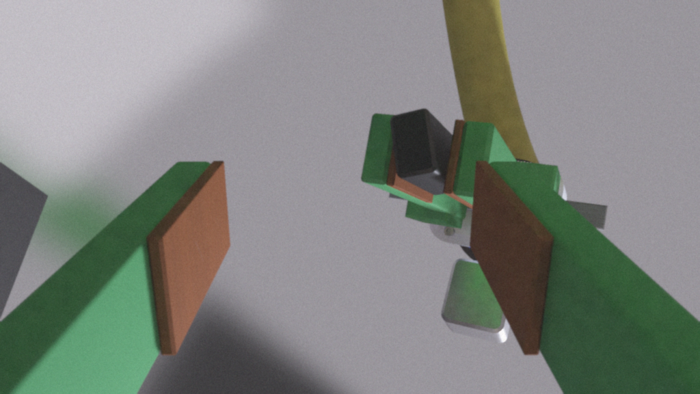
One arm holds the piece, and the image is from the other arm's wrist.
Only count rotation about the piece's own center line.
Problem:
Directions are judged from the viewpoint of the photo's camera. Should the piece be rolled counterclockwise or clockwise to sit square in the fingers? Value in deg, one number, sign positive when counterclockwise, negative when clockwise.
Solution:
-17.9
